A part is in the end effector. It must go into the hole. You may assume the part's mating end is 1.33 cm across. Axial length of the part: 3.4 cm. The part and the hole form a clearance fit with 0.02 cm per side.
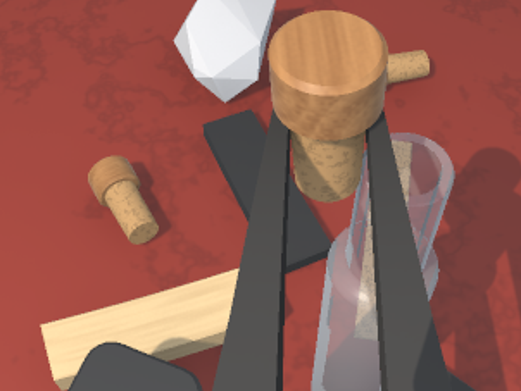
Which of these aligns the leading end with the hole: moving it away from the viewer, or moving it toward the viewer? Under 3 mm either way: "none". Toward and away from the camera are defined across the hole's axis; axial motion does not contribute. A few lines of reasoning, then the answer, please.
Leading end at (327,174), hole at (408,167)
Gap along the axis ≈ 0.6 mm
Pushed straight in, it lands at (327,176)
Its miss has a component of 22.8 px toward the viewer
Scale that way ≈ 4.1 px/mm
Offset = 22.8 / 4.1 = 5.6 mm
So: away
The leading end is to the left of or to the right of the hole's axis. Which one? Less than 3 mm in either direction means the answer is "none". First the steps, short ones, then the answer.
Leading end at (327,174), hole at (408,167)
Gap along the axis ≈ 0.6 mm
Pushed straight in, it lands at (327,176)
Its miss has a component of 77.8 px to the left
Scale that way ≈ 5.21 px/mm
Offset = 77.8 / 5.21 = 14.9 mm
So: left
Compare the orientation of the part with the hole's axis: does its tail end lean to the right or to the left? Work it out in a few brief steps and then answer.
Leading end at (327,174)
30 mm back along its center line: (328,65)
If it were straight, that would be at (340,61)
The difference has a component of 10.4 px to the left
At about 6.31 px/mm, that's 10.4 / 6.31 = 1.6 mm
Its tail end leans asin(1.6 / 30) = 3° that way, so its leading end points to the right
So: left
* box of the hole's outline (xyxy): [373, 140, 442, 195]
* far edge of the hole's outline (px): (411,141)
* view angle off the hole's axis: 39°
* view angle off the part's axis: 35°
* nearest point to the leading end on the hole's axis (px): (408,165)
